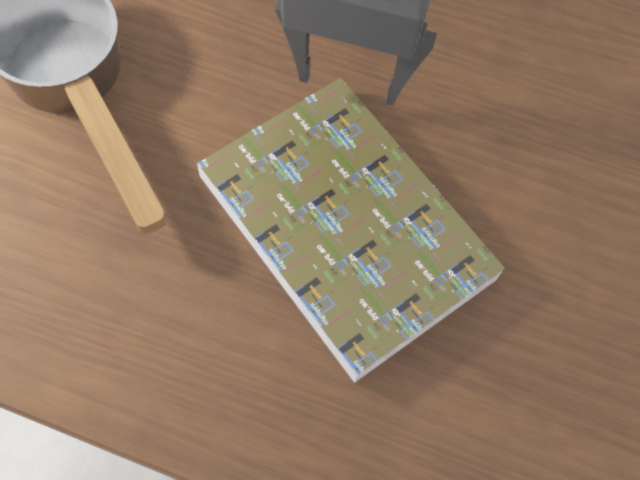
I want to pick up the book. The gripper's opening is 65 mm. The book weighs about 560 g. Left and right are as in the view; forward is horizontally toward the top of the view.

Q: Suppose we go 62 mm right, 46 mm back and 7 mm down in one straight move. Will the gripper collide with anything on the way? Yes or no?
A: No
